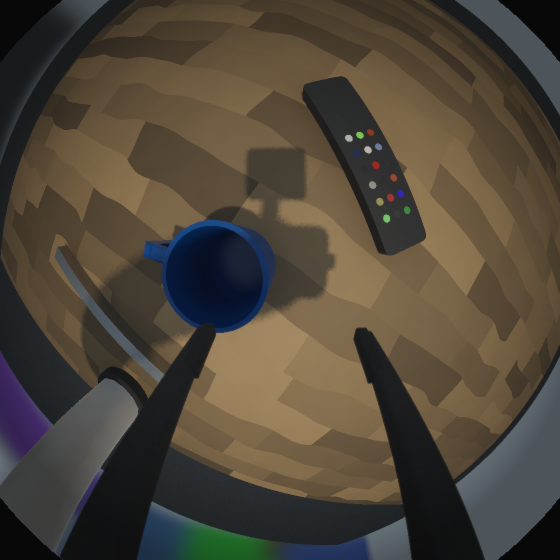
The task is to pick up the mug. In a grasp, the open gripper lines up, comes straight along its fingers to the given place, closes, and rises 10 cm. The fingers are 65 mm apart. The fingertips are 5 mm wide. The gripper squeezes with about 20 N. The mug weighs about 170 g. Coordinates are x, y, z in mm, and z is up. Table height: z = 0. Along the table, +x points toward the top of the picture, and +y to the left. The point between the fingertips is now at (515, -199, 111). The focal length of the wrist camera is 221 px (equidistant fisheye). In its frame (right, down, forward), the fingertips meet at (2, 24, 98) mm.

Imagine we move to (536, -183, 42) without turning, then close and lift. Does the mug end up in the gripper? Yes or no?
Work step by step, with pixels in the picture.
Open fingertips: (221, 266) and (307, 268)
Their height above the table: 42 mm
Way in: clear.
The fingers overlap it by 35 mm from their tips.
Width at the pads: 3 mm
Once gripped, the pads press on it head-on.
Weight: about 170 g
Center of mass: (221, 267)
The pads can hold that.
Answer: Yes

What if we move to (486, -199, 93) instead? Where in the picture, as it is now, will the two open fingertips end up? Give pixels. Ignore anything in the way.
(229, 362) and (339, 365)

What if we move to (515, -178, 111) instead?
(175, 326) and (309, 334)

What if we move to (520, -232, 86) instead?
(286, 304) and (394, 305)

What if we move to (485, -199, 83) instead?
(233, 354) and (336, 357)

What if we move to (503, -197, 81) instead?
(227, 327) and (334, 331)

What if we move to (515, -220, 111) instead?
(259, 331) and (393, 331)

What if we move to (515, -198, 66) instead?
(234, 303) and (333, 305)

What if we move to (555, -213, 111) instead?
(240, 240) and (388, 246)
